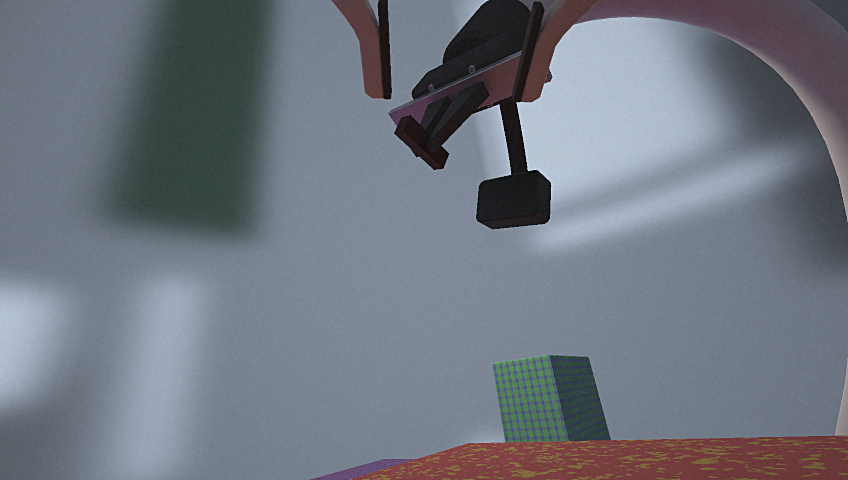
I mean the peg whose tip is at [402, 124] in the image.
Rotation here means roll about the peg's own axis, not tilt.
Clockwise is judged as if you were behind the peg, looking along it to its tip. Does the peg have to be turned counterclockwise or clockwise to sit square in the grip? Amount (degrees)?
clockwise, 9°
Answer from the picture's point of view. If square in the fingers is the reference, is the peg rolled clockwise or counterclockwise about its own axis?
clockwise
